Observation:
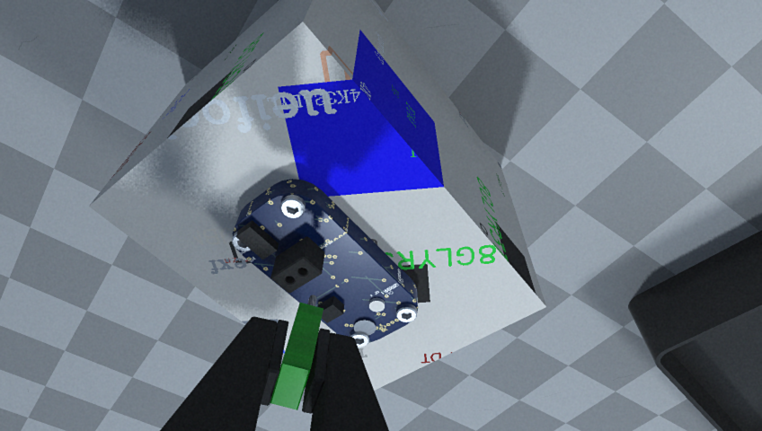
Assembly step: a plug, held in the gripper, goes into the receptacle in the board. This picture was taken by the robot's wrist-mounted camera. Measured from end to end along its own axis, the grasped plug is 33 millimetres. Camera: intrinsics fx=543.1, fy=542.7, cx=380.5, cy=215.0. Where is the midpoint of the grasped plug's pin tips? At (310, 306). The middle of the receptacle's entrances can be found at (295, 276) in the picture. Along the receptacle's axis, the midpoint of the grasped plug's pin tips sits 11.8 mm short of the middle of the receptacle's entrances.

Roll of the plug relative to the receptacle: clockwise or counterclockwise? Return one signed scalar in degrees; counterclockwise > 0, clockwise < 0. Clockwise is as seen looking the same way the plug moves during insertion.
35
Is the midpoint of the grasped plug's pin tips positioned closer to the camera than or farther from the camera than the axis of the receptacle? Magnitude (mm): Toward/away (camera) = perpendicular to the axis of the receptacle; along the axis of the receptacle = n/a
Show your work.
Tip at (310, 306), receptacle at (295, 276)
Gap along the axis ≈ 11.8 mm
Pushed straight in, it lands at (315, 276)
Its miss has a component of 3.4 px closer to the camera
Scale that way ≈ 2.6 px/mm
Offset = 3.4 / 2.6 = 1.3 mm
Answer: 1.3 mm closer
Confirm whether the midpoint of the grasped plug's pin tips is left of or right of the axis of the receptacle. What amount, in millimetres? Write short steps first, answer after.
Tip at (310, 306), receptacle at (295, 276)
Gap along the axis ≈ 11.8 mm
Pushed straight in, it lands at (315, 276)
Its miss has a component of 19.4 px right
Scale that way ≈ 3.54 px/mm
Offset = 19.4 / 3.54 = 5.5 mm
Answer: 5.5 mm right
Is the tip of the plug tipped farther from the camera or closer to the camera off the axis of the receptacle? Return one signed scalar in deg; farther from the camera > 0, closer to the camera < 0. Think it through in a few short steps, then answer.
Tip at (310, 306)
30 mm back along its center line: (292, 377)
If it were straight, that would be at (294, 403)
The difference has a component of 21.2 px closer to the camera
At about 2.84 px/mm, that's 21.2 / 2.84 = 7.5 mm
Its back end leans asin(7.5 / 30) = 14° that way, so its tip points farther from the camera
Answer: 14
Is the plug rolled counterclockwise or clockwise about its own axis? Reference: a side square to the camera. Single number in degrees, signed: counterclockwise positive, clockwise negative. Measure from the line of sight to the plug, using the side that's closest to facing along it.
-2
